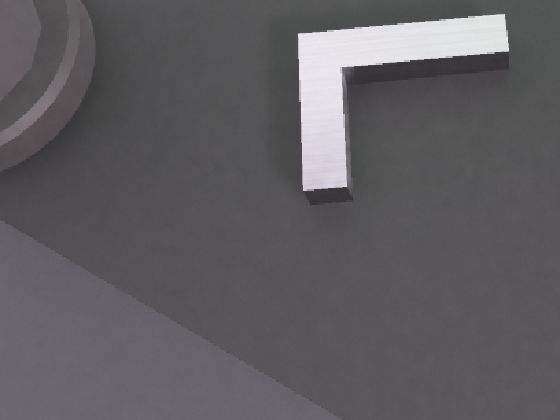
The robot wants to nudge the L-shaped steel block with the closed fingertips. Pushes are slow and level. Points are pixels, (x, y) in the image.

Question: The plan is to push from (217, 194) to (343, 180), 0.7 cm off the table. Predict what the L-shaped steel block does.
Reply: It slides, and turns counterclockwise by about 25° (seen from above).
